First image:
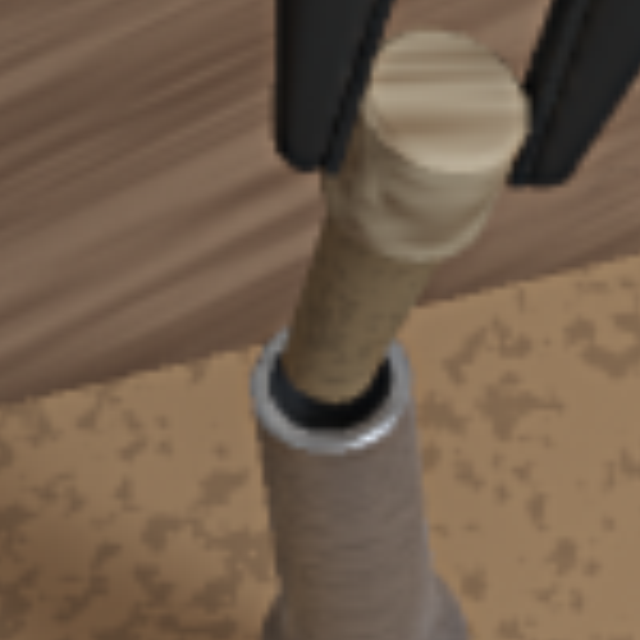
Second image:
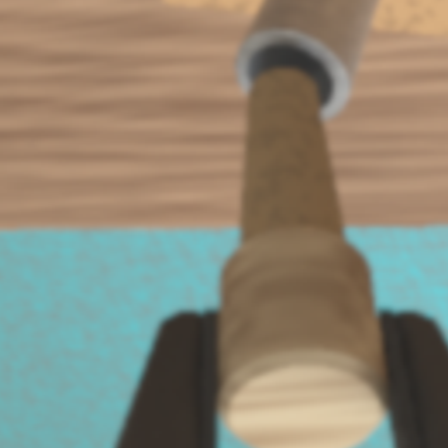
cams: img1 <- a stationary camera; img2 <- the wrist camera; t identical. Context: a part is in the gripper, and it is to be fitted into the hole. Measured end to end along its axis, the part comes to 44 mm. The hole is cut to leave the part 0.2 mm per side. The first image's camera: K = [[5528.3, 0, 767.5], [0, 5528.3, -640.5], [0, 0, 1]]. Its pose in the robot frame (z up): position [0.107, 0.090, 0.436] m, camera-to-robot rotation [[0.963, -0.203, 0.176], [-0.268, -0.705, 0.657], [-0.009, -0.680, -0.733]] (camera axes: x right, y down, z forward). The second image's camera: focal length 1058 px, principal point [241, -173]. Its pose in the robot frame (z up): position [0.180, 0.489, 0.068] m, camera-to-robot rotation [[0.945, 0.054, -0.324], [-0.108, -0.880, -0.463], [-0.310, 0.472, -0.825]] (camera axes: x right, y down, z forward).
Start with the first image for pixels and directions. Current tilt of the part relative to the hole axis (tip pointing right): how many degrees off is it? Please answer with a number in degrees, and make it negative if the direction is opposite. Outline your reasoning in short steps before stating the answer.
Tip at [327, 362]
30 mm back along its center line: [407, 182]
If it were straight, that would be at [306, 190]
The difference has a component of 101.9 px right
At about 10.52 px/mm, that's 101.9 / 10.52 = 9.7 mm
Its tail end leans asin(9.7 / 30) = 19° that way, so its tip points left
Answer: -19
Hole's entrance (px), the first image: [330, 379]
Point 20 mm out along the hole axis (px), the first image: [317, 267]
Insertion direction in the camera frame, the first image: [0.01, 0.68, 0.73]
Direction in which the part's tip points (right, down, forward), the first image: [-0.31, 0.69, 0.65]
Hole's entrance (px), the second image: [290, 79]
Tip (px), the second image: [282, 94]
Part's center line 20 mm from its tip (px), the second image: [290, 215]
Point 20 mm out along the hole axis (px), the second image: [244, 190]
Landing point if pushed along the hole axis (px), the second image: [289, 79]
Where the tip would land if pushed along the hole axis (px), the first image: [329, 379]
